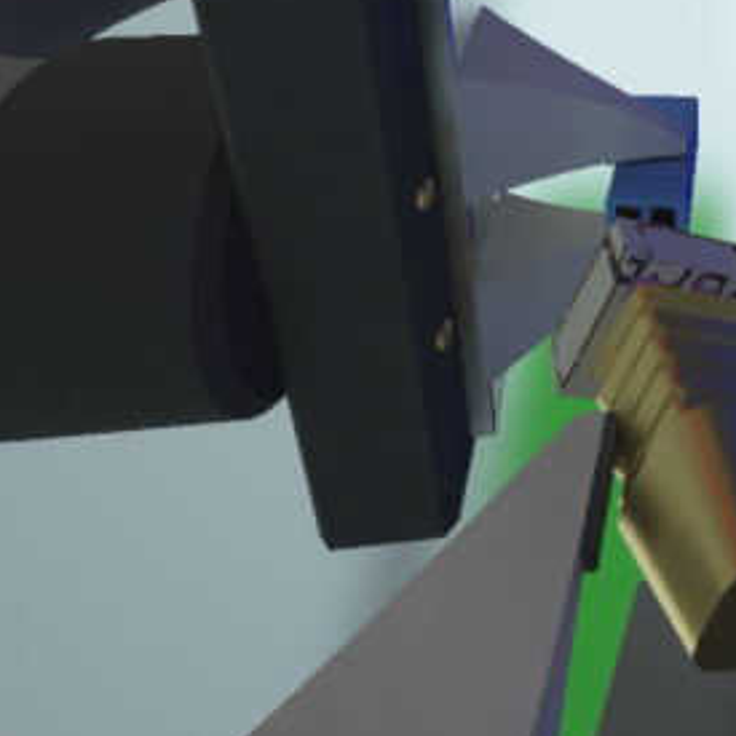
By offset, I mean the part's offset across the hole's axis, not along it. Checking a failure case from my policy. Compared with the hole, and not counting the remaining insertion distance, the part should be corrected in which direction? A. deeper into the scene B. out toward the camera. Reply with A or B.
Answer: A
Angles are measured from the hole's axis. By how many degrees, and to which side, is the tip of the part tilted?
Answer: 21° to the left
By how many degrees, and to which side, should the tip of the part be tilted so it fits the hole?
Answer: 21° to the right
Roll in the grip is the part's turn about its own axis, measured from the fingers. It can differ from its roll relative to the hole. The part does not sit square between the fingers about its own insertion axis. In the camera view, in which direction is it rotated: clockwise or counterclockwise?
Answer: Clockwise
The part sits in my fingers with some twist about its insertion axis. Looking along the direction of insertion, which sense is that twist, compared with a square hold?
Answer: Clockwise
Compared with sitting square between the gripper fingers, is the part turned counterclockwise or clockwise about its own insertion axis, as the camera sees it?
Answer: Clockwise
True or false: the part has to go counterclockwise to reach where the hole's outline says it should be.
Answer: True.
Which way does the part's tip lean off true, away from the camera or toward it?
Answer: Away
